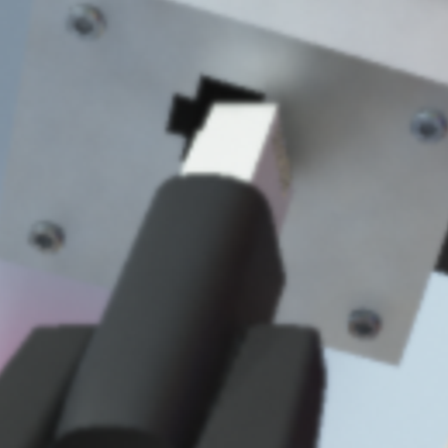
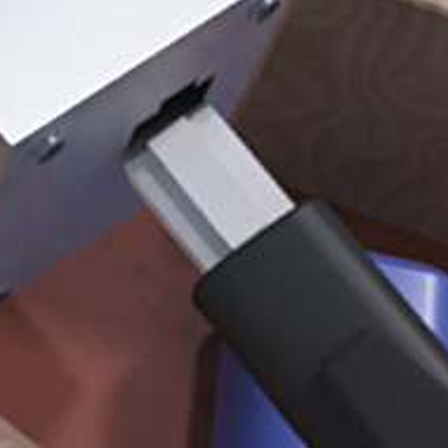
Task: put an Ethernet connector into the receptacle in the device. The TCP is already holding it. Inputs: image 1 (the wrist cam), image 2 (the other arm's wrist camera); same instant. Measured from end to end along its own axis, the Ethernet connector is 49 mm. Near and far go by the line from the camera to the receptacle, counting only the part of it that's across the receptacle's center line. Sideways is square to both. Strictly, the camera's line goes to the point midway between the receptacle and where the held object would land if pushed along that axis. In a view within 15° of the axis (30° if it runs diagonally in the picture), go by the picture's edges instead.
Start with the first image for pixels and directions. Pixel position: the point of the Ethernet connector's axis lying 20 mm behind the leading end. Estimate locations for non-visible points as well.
(209, 270)
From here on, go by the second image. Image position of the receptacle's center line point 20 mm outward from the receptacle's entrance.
(294, 251)
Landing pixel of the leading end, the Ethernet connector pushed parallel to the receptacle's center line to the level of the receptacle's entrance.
(159, 133)
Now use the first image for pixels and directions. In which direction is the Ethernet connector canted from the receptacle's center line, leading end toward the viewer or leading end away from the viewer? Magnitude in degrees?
3° toward
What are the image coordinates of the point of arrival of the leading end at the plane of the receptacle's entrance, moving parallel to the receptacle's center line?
(258, 140)
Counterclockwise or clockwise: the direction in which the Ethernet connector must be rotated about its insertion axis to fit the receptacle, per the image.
clockwise
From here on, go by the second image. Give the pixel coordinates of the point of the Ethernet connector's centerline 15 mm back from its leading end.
(254, 248)
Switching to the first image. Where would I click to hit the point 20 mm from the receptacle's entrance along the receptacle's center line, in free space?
(172, 240)
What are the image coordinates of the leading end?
(255, 147)
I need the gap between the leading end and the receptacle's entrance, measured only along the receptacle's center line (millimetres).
1
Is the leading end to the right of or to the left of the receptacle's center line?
Right
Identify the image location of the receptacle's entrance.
(222, 127)
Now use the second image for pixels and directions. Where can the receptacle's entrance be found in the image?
(169, 114)
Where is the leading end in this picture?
(168, 142)
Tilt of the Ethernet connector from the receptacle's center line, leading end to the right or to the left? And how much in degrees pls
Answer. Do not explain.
3° right
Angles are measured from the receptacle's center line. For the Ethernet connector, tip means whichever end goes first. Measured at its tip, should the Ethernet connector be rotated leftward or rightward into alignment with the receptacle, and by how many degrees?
Leftward, 3°
